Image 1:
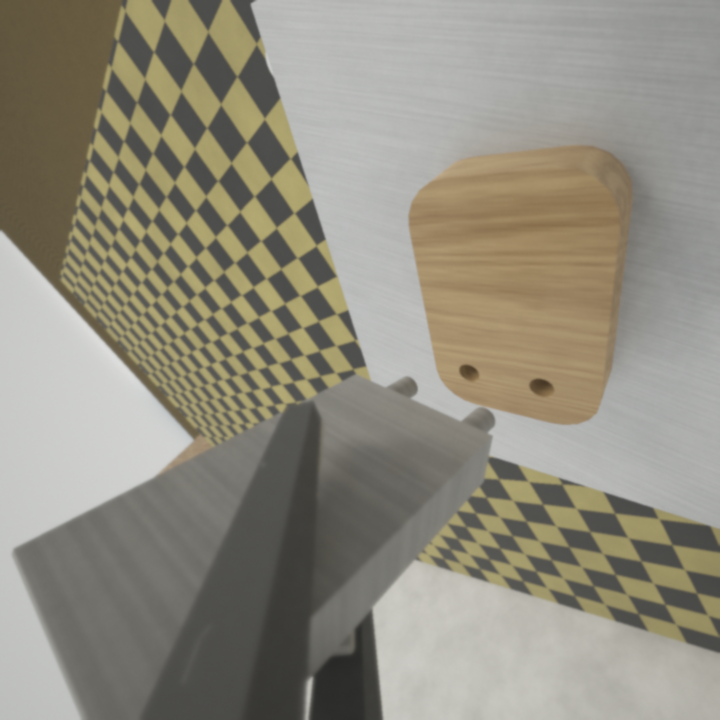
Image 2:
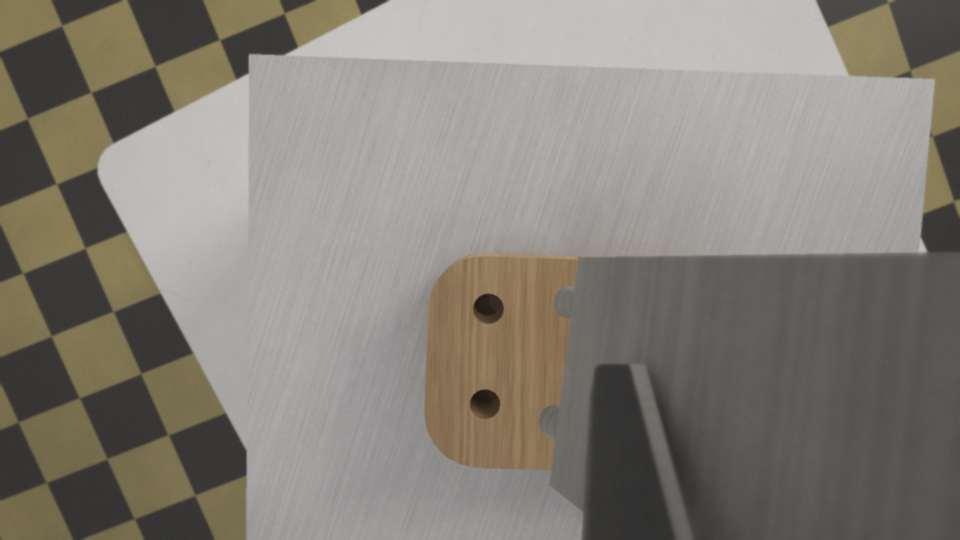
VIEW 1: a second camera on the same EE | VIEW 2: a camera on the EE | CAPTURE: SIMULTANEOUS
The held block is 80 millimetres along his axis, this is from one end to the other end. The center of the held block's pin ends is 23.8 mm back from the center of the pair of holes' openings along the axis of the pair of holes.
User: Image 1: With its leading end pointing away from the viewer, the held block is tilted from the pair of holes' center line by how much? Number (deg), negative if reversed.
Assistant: 15

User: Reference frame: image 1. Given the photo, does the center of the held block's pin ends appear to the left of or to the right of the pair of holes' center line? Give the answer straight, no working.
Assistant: Left

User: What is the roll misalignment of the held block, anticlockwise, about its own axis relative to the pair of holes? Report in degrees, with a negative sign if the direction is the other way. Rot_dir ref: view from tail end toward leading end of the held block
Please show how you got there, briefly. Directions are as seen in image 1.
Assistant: Across its leading end, its midline runs from (401, 381) to (496, 422)
Matched to the pair of holes, that would run from (401, 386) to (497, 416)
So it's rolled about 6° clockwise
Final answer: -6

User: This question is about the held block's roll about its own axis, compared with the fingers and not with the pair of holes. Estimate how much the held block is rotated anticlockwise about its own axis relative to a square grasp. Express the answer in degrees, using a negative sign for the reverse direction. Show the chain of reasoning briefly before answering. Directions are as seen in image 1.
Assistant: Across its leading end, its midline runs from (401, 381) to (496, 422)
Square in the fingers, that would run from (401, 388) to (497, 415)
So it's rolled about 8° clockwise
Final answer: -8

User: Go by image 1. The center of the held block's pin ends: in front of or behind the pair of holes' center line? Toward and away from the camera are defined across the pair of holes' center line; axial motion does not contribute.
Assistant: In front

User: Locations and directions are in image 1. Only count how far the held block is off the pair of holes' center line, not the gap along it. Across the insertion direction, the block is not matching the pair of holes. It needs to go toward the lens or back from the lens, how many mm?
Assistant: Back from the lens, 8.9 mm.

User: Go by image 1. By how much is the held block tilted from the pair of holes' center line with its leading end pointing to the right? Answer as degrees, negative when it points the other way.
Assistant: 12

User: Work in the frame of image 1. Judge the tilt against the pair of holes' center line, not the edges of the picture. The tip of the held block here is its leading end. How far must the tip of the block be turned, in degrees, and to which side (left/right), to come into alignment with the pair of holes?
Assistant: 12 degrees, left
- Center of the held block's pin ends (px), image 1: (445, 400)
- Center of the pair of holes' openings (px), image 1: (503, 380)
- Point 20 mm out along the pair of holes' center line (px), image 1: (476, 429)
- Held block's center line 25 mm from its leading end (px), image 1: (380, 448)
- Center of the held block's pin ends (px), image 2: (559, 360)
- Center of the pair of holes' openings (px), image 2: (486, 356)
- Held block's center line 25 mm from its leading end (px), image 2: (640, 388)
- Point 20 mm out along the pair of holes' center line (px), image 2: (488, 380)
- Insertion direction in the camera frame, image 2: [0.00, -0.08, 1.00]
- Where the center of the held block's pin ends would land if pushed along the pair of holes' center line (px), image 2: (545, 335)
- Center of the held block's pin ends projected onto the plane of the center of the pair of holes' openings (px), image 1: (482, 342)
